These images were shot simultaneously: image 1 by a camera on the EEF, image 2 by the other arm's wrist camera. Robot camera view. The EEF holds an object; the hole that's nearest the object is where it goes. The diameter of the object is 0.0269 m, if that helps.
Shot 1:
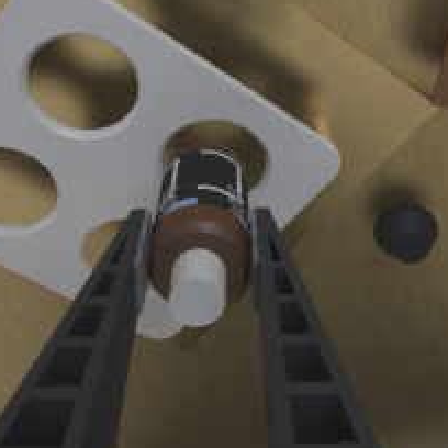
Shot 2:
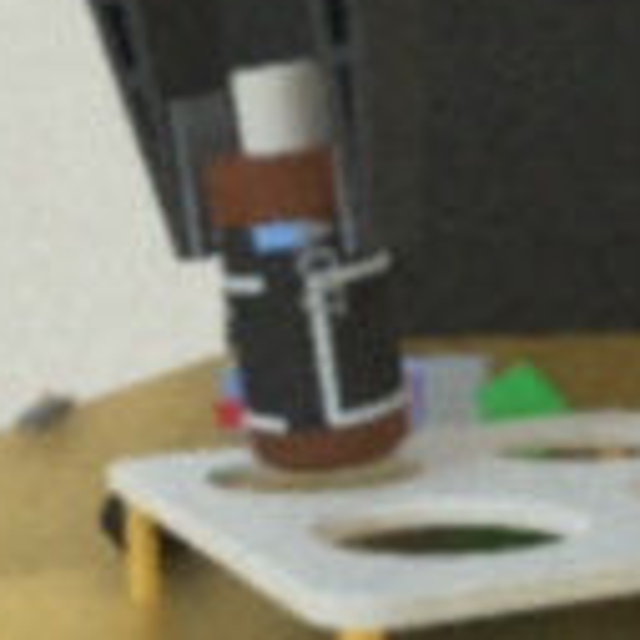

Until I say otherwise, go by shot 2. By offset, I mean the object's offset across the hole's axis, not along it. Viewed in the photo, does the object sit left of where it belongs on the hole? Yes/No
No

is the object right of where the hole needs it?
yes

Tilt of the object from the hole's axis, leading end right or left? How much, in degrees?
right, 5.8°

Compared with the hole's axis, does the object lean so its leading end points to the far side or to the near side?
far side

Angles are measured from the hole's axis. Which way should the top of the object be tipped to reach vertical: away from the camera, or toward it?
away
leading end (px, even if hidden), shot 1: (205, 177)
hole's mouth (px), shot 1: (213, 167)
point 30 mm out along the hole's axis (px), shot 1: (211, 231)
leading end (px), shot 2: (332, 451)
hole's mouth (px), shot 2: (317, 472)
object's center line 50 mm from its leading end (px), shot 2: (287, 149)
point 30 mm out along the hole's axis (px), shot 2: (308, 292)
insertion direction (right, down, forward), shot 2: [0.04, 0.99, 0.15]
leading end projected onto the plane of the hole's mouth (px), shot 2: (333, 472)
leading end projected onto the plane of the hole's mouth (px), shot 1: (205, 170)

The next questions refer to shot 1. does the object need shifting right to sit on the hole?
yes

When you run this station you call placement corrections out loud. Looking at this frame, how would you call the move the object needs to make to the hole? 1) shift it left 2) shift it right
2
